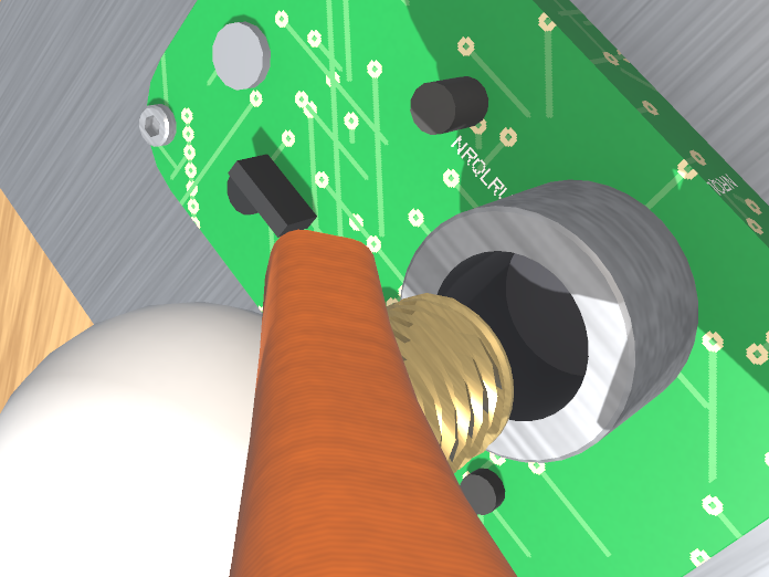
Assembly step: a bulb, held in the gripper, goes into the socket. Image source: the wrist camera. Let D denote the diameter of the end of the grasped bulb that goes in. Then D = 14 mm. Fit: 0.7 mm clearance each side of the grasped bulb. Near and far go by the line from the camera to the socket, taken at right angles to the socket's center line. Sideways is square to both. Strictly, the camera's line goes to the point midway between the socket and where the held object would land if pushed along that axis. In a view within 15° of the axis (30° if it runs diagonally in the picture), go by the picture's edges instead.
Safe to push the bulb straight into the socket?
Yes. It's lined up and straight, so slide it straight in.
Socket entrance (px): (507, 336)
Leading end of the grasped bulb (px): (441, 374)
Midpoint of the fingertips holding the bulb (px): (269, 468)
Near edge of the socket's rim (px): (574, 300)
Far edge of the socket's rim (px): (445, 370)
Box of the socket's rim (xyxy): [432, 251, 588, 421]
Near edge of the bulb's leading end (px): (502, 341)
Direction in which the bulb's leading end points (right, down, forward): [0.61, -0.16, 0.78]
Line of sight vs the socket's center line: 33°
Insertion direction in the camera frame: [0.62, -0.16, 0.77]
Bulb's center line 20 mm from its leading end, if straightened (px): (287, 457)
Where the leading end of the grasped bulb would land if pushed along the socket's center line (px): (506, 339)
